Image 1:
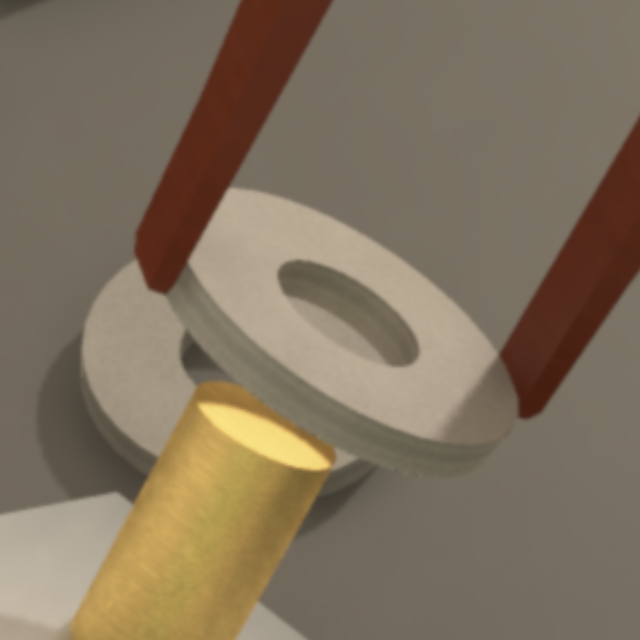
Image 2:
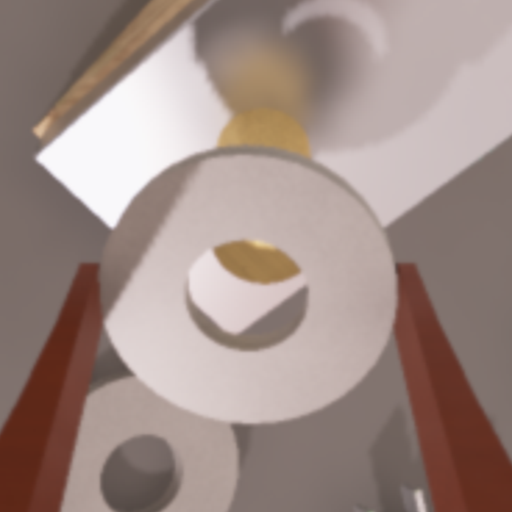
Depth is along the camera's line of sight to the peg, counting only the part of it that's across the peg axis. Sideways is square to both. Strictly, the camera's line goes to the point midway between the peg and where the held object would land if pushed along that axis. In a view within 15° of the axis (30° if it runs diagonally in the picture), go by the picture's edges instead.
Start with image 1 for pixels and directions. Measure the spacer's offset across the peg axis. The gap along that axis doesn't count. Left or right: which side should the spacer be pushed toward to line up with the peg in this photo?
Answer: left
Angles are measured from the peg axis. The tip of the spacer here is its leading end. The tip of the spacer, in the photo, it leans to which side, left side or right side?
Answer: left
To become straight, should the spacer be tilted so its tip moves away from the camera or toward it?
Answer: It should be tilted so its tip moves toward the camera.
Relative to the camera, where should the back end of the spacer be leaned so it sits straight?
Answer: Away from the camera
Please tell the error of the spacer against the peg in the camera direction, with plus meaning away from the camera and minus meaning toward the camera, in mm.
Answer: +3 mm
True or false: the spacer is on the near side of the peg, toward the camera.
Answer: False
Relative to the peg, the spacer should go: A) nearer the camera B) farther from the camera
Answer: A
